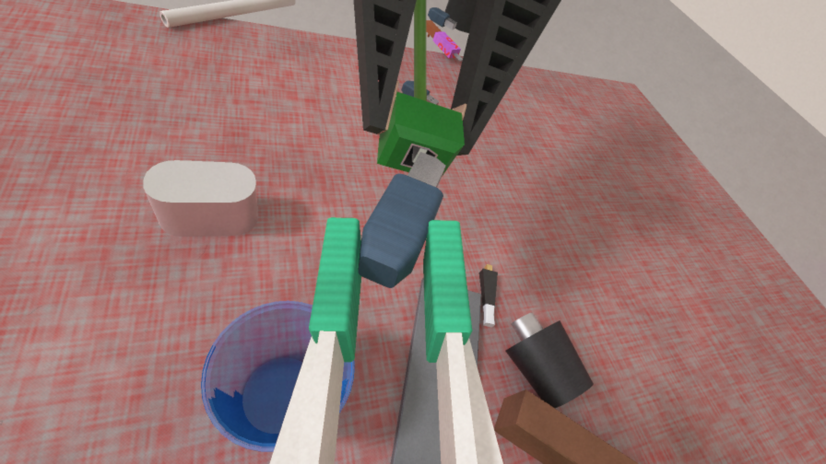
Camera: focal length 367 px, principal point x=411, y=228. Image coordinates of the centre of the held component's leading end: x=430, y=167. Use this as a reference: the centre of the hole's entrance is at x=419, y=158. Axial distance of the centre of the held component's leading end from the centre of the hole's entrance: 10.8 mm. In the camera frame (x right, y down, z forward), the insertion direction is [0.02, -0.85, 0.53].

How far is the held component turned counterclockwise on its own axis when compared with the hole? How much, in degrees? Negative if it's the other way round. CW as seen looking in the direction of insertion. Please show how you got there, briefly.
Across its tip, its midline runs from x=417, y=162 to x=443, y=172
Matched to the hole, that would run from x=418, y=160 to x=442, y=174
So it's rolled about 11° counterclockwise
So: 11
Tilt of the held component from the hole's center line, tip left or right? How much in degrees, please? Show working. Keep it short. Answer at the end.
Tip at x=430, y=167
30 mm back along its center line: x=387, y=252
If it were straight, that would be at x=431, y=269
The difference has a component of 43.4 px left
At about 4.58 px/mm, that's 43.4 / 4.58 = 9.5 mm
Its rear end leans asin(9.5 / 30) = 18° that way, so its tip points right
So: Right, 18 degrees
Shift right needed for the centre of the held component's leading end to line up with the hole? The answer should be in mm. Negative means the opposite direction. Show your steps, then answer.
Tip at x=430, y=167, hole at x=419, y=158
Gap along the axis ≈ 10.8 mm
Pushed straight in, it lands at x=430, y=138
Its miss has a component of 10.4 px right
Scale that way ≈ 3.45 px/mm
Offset = 10.4 / 3.45 = 3.0 mm
So: -3.0
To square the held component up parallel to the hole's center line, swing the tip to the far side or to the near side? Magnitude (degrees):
Near side, 9 degrees
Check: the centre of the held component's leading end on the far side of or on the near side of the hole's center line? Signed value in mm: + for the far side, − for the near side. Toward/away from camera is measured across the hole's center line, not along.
-8.0
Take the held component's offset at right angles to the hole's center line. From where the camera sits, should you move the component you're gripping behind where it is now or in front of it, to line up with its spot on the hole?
Behind
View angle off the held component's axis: 42 degrees
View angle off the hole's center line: 47 degrees
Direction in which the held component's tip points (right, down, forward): [0.34, -0.71, 0.62]
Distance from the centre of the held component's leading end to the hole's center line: 8.5 mm
